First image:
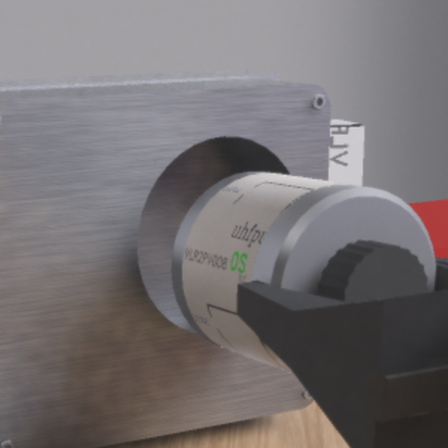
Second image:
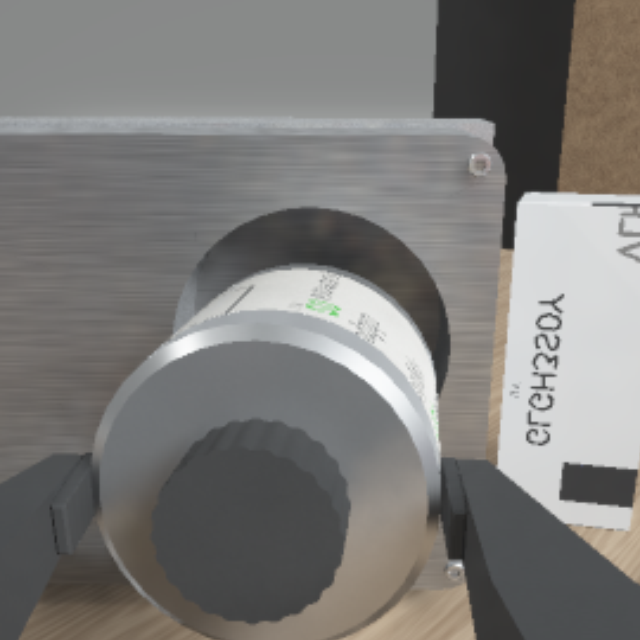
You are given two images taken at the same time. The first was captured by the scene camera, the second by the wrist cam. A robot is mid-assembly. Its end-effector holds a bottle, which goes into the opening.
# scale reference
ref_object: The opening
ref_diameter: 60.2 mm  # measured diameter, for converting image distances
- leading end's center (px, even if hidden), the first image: (246, 261)
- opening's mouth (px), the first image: (222, 237)
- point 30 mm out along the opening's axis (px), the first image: (280, 252)
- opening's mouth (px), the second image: (311, 350)
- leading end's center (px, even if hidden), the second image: (307, 392)
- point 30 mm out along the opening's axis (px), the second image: (303, 394)
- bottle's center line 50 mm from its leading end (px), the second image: (269, 483)
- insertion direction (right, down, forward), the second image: [0.03, -0.39, 0.92]
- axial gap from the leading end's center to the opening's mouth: 1.3 cm
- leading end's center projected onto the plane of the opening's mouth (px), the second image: (310, 373)
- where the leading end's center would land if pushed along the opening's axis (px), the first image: (222, 254)

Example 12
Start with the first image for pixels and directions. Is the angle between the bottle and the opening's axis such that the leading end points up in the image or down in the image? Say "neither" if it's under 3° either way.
neither

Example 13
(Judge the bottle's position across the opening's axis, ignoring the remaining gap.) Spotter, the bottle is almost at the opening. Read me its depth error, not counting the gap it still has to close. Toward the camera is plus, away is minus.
-1 mm

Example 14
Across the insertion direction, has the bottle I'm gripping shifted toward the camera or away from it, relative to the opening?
It has shifted away from the camera.

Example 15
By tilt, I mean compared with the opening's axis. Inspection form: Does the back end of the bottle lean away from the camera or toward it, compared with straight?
The back end leans 4° toward the camera.

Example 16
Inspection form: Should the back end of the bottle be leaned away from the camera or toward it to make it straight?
The back end should be leaned 4° away from the camera.
